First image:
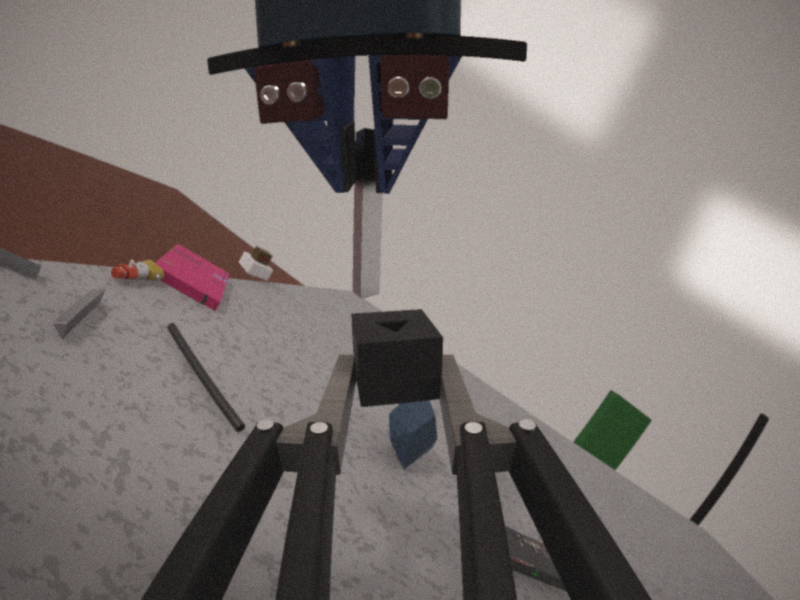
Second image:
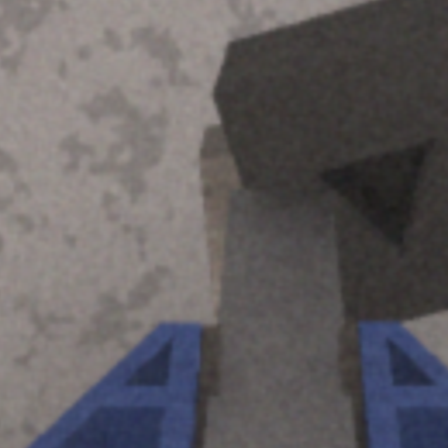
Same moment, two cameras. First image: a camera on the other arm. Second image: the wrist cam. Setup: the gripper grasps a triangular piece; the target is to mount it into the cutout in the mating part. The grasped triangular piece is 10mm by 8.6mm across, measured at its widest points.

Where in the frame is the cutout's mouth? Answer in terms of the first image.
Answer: (393, 324)
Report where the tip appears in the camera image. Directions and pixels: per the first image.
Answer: (364, 295)
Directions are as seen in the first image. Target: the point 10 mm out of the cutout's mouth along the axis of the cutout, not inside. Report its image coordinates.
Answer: (392, 297)
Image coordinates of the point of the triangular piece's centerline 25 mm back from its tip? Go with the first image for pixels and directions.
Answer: (365, 223)
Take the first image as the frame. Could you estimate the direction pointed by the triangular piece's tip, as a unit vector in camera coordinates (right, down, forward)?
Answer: [-0.04, 0.96, 0.28]
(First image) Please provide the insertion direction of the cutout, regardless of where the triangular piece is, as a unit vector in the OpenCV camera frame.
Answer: [0.01, 0.96, 0.30]
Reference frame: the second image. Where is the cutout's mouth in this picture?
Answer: (381, 190)
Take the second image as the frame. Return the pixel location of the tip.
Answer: (280, 215)
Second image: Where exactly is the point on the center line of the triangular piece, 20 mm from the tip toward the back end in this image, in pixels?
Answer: (280, 290)
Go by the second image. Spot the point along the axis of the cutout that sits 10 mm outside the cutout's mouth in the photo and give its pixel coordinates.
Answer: (383, 223)
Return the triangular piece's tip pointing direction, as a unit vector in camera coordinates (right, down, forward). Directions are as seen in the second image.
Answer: [0.00, -0.27, 0.96]
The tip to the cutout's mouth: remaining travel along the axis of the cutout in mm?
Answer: 10 mm
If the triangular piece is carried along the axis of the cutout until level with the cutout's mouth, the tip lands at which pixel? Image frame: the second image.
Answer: (284, 182)
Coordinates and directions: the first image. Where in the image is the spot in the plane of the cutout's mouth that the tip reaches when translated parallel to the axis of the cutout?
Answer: (365, 322)
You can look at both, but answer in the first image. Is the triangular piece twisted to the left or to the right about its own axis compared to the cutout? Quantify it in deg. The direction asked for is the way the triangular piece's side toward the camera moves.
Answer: 17 degrees left
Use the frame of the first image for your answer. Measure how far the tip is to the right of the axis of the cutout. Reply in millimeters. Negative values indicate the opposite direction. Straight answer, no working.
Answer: -10
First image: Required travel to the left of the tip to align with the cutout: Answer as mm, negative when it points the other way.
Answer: -10
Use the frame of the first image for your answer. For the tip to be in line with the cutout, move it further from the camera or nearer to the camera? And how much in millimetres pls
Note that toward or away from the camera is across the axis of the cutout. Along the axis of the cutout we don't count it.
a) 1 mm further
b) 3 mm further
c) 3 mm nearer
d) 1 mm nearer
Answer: c
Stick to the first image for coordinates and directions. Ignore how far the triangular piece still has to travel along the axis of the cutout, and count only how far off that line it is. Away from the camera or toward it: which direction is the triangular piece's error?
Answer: Away from the camera.
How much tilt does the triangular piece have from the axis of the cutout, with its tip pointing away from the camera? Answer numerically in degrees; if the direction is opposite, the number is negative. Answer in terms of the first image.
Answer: -1
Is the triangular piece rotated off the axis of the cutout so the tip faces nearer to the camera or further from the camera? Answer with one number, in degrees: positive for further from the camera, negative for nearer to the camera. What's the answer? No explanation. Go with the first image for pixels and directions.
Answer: -1
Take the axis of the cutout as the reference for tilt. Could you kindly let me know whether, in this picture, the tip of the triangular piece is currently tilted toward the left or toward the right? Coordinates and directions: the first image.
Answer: The tip is tilted toward the left.
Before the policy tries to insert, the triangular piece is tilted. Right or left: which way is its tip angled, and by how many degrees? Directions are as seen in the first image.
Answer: Left, 3 degrees
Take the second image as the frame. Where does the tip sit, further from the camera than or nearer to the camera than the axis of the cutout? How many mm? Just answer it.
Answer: 0 mm
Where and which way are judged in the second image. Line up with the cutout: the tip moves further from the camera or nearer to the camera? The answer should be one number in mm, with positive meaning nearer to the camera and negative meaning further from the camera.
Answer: 0
